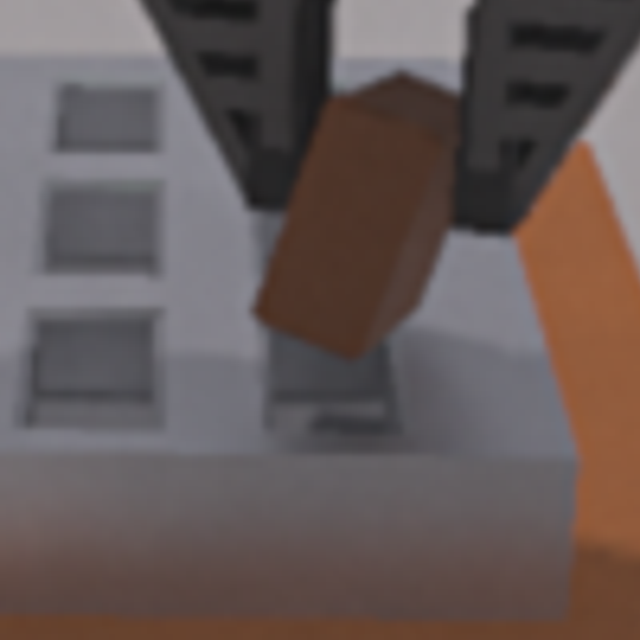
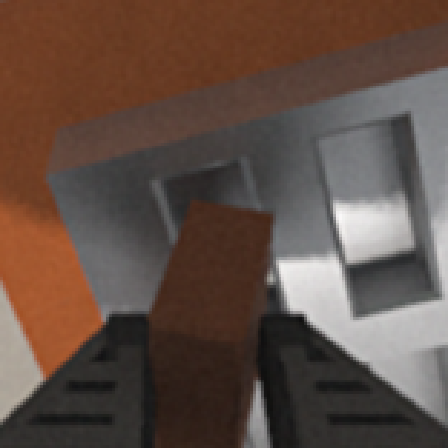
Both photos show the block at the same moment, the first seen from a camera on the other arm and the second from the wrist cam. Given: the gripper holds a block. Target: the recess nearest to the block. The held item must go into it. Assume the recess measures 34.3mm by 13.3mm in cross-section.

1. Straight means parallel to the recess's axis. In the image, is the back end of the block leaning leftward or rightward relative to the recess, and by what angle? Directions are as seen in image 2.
Leftward, 18.1°
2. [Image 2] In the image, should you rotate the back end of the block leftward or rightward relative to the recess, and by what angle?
Rightward, 18.1°
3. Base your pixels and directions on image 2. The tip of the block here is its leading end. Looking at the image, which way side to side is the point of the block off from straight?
Right
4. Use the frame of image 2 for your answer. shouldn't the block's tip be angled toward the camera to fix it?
no
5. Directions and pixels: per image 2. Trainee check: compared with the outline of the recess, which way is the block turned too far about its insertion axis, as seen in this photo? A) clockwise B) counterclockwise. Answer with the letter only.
A
